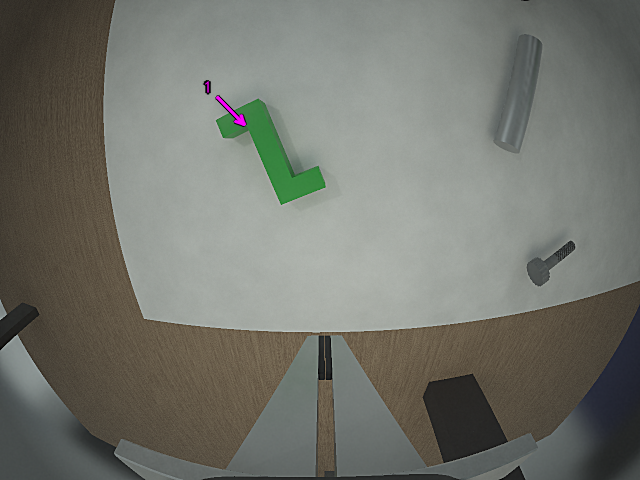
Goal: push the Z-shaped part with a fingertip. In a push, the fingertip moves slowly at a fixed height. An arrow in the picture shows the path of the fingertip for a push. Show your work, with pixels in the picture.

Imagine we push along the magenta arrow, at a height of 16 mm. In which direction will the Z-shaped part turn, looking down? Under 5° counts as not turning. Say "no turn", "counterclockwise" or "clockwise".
Center of mass: [272, 151]
Path: [217, 97] to [244, 124]
Looking along the push, its line passes 1 mm right of the center of mass.
That leaves almost no lever to turn it.
Answer: no turn
